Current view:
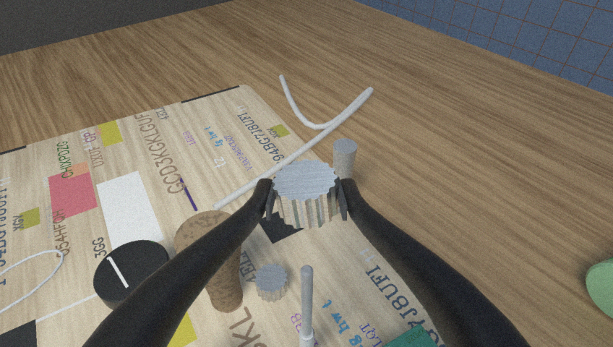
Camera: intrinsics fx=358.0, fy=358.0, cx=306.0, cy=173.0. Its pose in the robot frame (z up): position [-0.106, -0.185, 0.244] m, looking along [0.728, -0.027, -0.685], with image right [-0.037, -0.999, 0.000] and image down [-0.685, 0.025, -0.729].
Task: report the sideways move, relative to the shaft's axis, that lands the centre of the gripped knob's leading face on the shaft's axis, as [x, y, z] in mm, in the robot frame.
[-7.7, 1.0, 0.0]
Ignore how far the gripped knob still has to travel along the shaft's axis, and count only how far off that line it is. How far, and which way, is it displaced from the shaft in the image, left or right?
1 mm right
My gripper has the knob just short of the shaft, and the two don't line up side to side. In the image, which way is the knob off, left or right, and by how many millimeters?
Right, 1 mm
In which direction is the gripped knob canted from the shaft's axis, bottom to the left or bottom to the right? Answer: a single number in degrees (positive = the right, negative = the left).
6
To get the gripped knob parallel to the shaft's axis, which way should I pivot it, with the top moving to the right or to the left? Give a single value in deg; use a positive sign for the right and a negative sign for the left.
6
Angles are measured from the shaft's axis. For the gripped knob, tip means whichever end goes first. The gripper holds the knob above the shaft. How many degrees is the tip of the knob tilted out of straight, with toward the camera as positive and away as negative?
+4°
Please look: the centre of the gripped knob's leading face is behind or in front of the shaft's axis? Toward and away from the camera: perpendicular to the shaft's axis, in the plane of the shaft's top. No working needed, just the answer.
Behind
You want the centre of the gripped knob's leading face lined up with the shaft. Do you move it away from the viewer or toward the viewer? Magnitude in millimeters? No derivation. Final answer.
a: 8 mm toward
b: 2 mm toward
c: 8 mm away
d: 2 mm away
a
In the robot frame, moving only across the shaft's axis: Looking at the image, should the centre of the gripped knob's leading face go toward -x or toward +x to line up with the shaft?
-x
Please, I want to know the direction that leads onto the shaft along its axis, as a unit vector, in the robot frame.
[0.00, 0.00, -1.00]
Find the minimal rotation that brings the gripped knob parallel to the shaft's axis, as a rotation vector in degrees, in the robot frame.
[6, -4, 0]
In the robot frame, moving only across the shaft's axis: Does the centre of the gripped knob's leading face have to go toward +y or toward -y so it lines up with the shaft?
+y
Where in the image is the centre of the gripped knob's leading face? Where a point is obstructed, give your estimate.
(308, 206)
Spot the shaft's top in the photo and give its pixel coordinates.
(306, 269)
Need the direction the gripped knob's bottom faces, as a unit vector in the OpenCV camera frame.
[0.11, 0.77, 0.62]
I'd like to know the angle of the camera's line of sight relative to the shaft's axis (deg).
32
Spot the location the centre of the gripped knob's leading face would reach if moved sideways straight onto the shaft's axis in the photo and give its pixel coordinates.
(306, 222)
